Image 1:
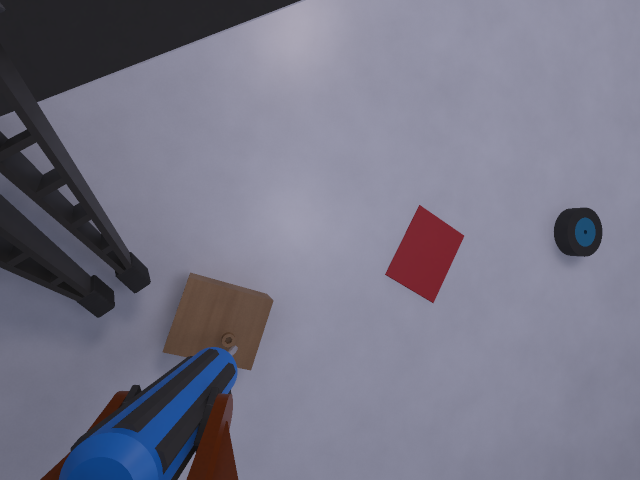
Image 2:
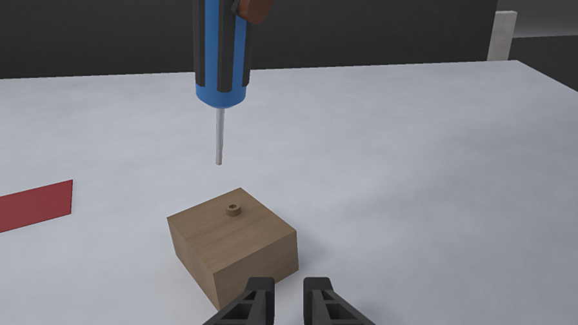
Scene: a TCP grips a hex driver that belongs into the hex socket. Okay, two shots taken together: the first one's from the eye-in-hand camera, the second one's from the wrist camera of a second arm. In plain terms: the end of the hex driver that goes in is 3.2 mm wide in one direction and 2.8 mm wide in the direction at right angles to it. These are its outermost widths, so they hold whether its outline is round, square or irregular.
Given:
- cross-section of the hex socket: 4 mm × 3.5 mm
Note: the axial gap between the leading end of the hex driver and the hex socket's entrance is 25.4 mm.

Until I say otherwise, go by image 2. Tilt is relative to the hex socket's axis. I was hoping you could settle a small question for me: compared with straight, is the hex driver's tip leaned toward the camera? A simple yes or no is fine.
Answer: No
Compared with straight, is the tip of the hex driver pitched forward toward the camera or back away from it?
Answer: The tip is pitched back away from the camera.
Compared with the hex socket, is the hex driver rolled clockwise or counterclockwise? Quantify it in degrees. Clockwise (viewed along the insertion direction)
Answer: Hard to tell from this view: somewhere between 20° clockwise and 23° counterclockwise. A closer look or another angle would help.
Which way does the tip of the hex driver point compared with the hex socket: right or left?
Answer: Left
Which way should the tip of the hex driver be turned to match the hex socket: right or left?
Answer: Right
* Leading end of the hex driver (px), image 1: (234, 348)
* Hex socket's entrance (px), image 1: (228, 340)
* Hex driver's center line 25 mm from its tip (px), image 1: (221, 362)
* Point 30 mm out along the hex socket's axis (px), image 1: (232, 358)
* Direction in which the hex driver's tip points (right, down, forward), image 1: [-0.01, 0.09, 1.00]
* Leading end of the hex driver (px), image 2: (218, 163)
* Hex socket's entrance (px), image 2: (232, 206)
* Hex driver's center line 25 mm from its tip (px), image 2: (220, 120)
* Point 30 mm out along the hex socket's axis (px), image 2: (224, 152)
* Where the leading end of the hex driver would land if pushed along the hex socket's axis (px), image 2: (226, 208)
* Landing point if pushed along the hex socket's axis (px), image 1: (231, 334)
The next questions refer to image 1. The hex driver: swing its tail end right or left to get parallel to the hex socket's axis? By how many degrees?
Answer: 16° right
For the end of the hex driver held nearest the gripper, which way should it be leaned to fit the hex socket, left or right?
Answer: right
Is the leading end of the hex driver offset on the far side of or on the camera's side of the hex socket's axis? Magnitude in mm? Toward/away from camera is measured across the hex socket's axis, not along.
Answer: 3.1 mm to the camera's side
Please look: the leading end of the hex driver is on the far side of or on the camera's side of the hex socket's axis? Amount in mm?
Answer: 3.1 mm to the camera's side
